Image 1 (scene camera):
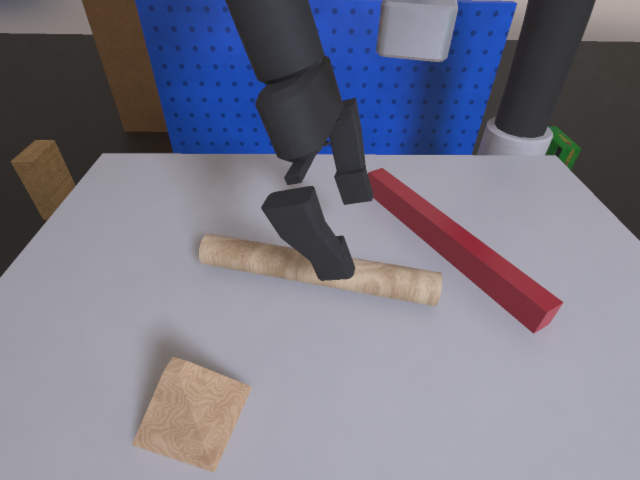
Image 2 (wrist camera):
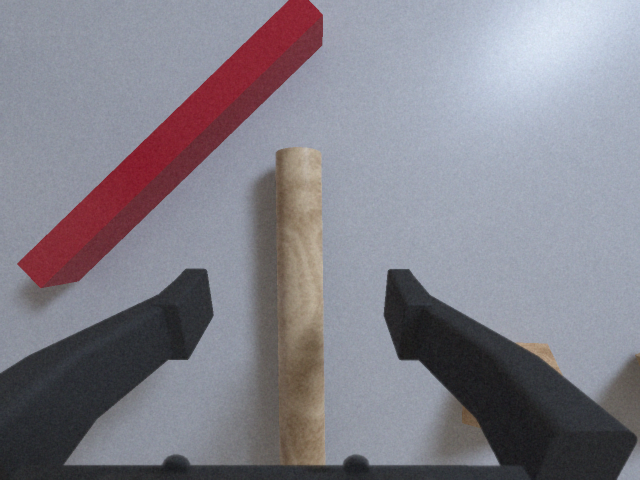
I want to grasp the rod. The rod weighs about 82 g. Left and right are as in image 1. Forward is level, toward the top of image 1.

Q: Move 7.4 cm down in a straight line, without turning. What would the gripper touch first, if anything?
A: The table
